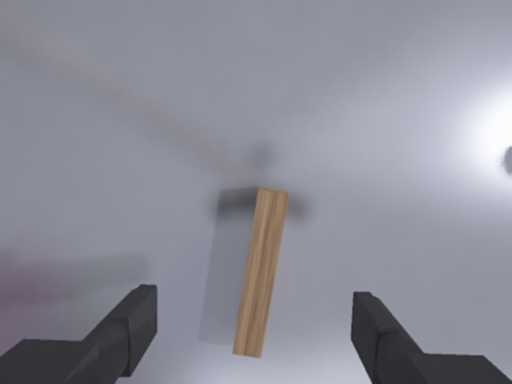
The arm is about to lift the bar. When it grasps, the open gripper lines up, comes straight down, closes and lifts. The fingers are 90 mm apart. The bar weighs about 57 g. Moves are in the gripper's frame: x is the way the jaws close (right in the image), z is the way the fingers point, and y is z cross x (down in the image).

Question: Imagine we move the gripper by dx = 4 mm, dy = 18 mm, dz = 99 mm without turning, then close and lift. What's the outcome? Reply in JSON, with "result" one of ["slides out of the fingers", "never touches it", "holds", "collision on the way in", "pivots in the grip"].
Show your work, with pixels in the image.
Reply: Open fingertips: (202, 273) and (320, 277)
Their height above the table: 34 mm
Way in: clear.
Between the pads: nothing. They close 4 mm short of it.
Answer: {"result": "never touches it"}
